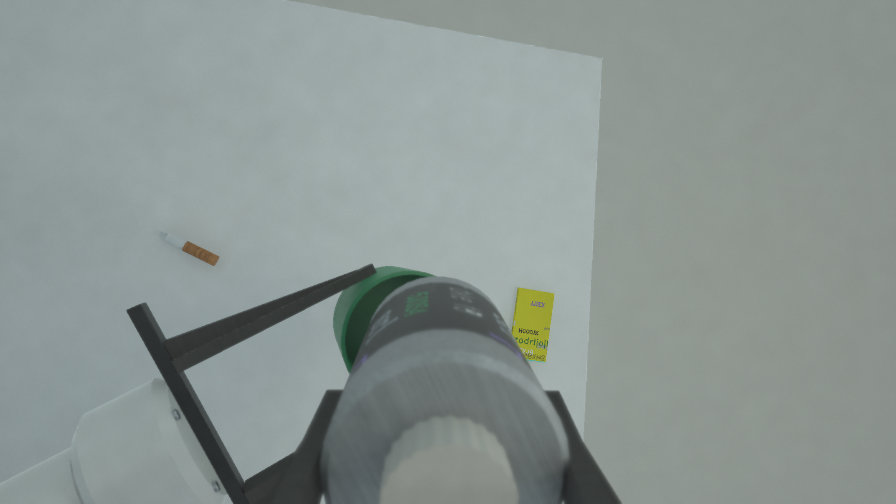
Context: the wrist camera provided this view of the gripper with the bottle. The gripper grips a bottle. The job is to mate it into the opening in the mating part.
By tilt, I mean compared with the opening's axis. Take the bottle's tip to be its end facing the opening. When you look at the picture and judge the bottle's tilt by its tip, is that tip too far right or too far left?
The tip is too far right.
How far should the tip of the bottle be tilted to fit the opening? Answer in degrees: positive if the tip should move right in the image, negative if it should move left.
-13°
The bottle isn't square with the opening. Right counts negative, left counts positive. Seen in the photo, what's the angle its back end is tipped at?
13°
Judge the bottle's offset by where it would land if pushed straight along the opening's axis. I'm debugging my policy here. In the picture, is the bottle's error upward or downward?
Upward
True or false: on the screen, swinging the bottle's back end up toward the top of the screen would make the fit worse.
False
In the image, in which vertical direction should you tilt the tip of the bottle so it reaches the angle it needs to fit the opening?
Down
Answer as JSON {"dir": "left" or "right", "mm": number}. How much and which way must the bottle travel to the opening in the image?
{"dir": "left", "mm": 5}
